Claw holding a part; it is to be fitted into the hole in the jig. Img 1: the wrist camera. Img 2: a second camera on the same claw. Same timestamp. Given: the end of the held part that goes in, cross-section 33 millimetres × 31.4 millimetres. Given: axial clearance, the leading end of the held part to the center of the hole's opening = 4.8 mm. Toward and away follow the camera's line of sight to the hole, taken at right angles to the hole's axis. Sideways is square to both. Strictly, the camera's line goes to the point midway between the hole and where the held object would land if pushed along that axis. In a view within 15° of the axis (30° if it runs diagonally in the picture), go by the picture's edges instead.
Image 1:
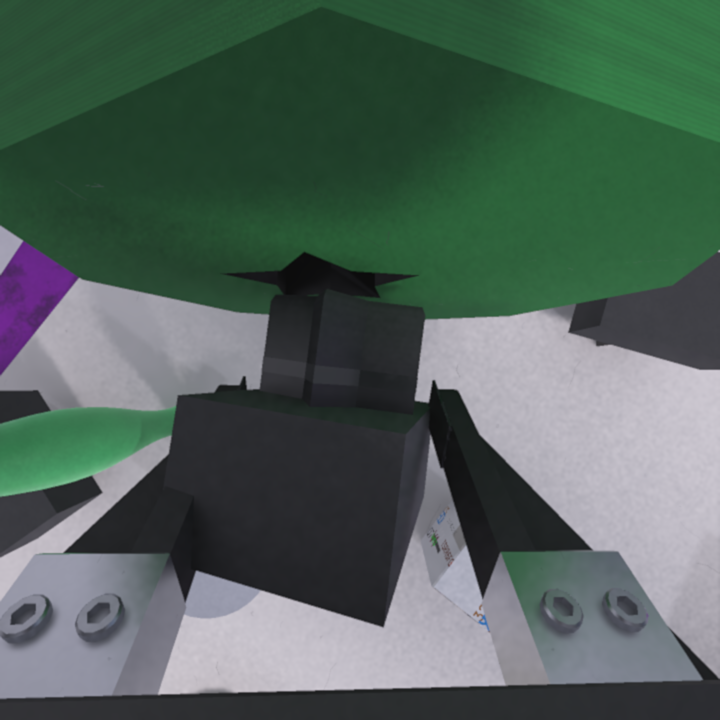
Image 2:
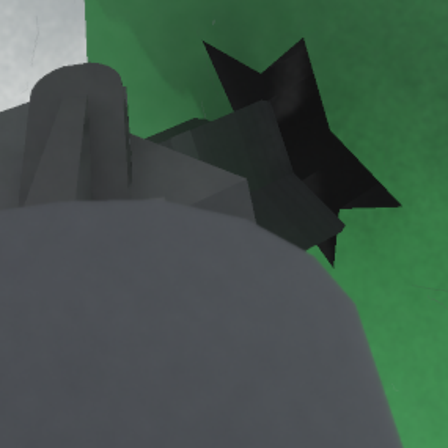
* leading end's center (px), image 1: [352, 304]
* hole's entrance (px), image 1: [323, 282]
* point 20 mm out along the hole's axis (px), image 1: [320, 374]
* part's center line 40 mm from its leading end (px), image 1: [328, 488]
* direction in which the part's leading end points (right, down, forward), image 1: [0.13, -0.99, 0.00]
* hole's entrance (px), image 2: [287, 145]
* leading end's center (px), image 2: [267, 193]
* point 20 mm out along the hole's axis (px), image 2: [179, 210]
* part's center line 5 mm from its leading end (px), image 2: [240, 206]
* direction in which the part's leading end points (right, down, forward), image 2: [0.86, -0.33, 0.38]
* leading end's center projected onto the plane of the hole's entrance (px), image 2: [291, 178]
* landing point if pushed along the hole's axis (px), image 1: [352, 282]
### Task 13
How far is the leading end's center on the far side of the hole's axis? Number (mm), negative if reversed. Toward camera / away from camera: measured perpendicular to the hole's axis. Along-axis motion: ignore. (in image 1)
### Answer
-0.4
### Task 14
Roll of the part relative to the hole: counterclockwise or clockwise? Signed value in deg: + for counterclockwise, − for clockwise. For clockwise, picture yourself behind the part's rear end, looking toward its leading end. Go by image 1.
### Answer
12
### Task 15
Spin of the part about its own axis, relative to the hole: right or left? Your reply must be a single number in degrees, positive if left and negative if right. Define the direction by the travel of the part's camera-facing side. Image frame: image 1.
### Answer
12
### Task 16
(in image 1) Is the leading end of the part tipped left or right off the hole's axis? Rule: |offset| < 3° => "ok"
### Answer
right
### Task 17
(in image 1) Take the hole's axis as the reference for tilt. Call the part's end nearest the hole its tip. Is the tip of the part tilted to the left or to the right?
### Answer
The tip is tilted to the right.
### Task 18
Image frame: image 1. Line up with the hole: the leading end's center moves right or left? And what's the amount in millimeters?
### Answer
left, 6.3 mm
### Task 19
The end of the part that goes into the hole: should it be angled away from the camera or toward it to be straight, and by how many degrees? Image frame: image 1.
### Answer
Away from the camera, 2°
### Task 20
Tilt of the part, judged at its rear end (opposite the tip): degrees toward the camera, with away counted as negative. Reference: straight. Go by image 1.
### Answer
-2°
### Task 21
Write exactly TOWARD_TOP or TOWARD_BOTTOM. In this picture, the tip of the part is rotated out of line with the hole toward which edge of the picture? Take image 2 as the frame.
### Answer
TOWARD_BOTTOM
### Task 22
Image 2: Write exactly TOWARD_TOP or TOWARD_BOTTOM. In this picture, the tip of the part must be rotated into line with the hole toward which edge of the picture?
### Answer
TOWARD_TOP
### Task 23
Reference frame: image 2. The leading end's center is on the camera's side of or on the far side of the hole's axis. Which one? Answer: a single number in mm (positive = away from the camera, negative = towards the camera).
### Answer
4.5
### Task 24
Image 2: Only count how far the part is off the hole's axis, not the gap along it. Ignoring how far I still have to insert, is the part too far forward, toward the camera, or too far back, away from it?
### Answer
It's too far back.
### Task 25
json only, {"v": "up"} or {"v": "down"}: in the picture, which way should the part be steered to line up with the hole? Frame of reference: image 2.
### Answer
{"v": "up"}
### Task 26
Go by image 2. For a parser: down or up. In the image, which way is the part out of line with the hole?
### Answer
down
